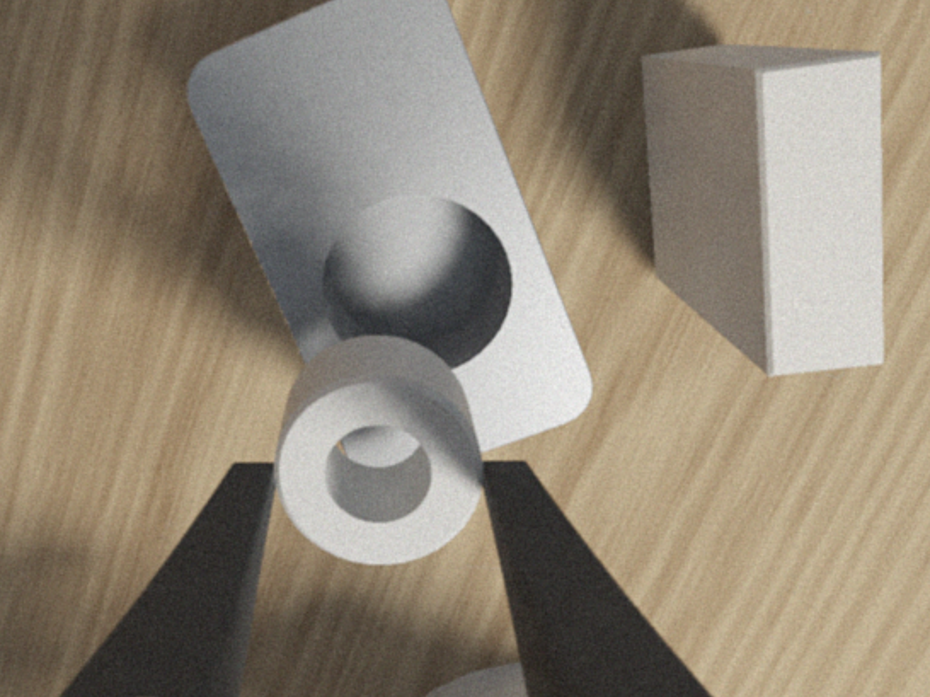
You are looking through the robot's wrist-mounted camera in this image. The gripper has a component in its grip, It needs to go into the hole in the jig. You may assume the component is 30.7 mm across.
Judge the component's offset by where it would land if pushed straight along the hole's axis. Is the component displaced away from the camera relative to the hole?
Yes
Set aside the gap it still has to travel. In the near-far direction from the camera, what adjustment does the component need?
Move it nearer the camera.
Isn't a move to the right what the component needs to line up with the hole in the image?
Yes
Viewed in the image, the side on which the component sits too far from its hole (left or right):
Left
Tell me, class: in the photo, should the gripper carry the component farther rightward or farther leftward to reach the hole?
It should carry it farther rightward.
